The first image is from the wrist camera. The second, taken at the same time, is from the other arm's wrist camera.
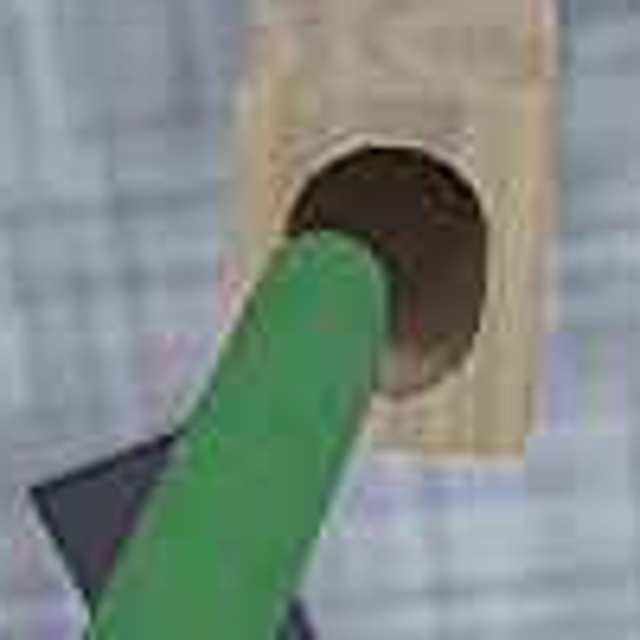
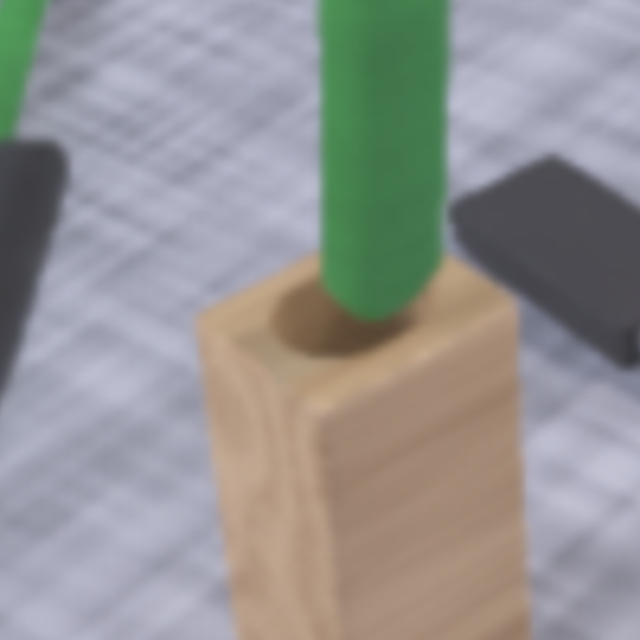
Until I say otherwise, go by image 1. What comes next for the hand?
Swing the grasped spatula handle's tail end 8 degrees right, pivoting on its leading end. Move the grasped spatula handle 3.3 mm right. Then slide it straight in.

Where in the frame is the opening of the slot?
(384, 275)

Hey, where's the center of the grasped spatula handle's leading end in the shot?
(331, 303)

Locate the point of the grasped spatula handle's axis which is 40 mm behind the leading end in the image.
(218, 557)

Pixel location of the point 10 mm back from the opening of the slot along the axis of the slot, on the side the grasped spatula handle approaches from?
(381, 335)

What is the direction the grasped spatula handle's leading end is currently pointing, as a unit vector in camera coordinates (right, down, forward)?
[0.25, -0.50, 0.83]

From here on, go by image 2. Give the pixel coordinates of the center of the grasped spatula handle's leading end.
(383, 296)

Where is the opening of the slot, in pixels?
(355, 307)

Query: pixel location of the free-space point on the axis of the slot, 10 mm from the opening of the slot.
(347, 223)

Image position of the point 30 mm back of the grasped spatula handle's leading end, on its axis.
(385, 49)

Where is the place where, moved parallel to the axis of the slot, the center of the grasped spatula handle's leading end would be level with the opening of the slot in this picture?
(384, 317)

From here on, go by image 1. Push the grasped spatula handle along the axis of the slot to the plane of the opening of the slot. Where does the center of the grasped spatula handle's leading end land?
(332, 288)

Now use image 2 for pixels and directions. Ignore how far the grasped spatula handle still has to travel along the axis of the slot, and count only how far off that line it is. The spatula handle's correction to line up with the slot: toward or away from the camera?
Away

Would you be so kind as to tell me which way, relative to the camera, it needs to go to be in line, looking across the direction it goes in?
Away from the camera
